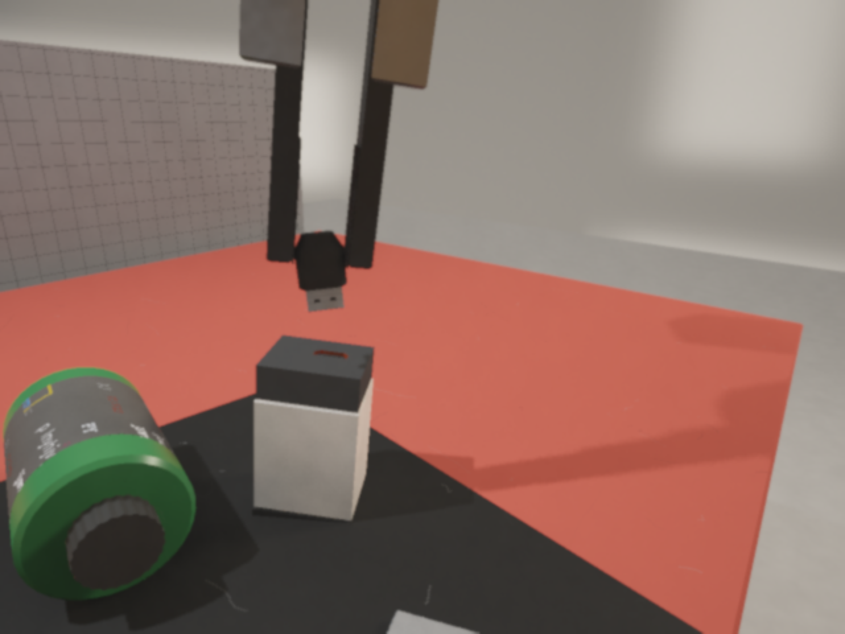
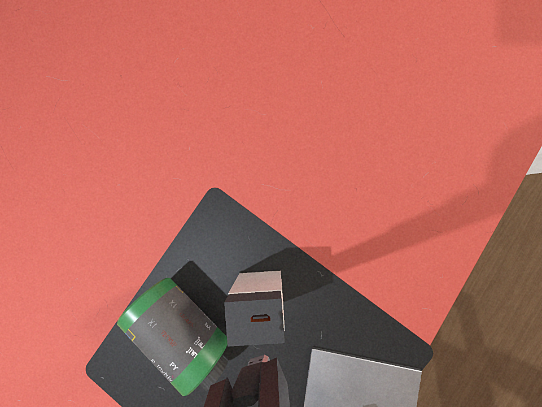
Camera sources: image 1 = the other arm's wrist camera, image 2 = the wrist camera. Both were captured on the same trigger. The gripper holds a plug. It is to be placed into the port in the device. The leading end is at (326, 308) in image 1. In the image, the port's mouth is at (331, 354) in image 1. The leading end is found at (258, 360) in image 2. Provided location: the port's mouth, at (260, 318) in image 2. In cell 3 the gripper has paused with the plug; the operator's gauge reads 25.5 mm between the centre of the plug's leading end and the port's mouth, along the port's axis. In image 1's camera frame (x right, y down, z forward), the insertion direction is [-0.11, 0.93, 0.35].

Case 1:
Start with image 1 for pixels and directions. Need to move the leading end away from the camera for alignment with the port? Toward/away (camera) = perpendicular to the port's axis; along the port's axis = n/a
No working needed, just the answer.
yes
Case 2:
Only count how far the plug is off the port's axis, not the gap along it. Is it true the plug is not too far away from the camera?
Yes
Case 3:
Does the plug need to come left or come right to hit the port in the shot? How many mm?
Right, 3.0 mm
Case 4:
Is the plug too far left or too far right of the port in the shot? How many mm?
Left, 3.0 mm
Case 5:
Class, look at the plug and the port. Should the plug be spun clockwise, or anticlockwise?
clockwise
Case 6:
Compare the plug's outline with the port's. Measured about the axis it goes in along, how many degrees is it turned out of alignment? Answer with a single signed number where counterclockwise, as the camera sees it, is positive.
+17.9 degrees
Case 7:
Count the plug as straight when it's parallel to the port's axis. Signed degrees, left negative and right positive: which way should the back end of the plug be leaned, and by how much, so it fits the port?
+9.1°
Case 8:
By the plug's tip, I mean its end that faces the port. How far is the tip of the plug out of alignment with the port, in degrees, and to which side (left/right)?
9.1 degrees, right
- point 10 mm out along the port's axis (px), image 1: (332, 332)
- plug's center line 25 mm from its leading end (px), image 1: (318, 245)
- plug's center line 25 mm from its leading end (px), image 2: (247, 393)
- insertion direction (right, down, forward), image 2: [0.03, 0.01, 1.00]
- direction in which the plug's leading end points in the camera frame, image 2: [0.19, -0.01, 0.98]
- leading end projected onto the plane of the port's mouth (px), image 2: (261, 336)
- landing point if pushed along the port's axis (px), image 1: (323, 367)
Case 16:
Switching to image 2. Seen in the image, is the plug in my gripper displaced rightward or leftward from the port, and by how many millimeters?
Rightward, 2.8 mm
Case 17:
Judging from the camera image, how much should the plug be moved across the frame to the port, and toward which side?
2.8 mm toward the left
